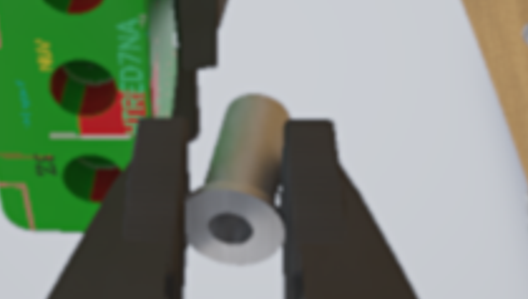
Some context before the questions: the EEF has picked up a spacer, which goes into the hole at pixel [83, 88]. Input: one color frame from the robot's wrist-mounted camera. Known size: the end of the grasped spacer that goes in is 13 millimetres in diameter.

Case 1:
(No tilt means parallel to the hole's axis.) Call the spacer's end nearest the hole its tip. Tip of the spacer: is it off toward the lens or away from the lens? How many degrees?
Toward the lens, 2°
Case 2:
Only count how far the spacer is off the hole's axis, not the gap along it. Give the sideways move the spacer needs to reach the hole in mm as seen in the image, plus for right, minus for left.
-34 mm
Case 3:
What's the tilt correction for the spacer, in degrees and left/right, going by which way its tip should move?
10° left
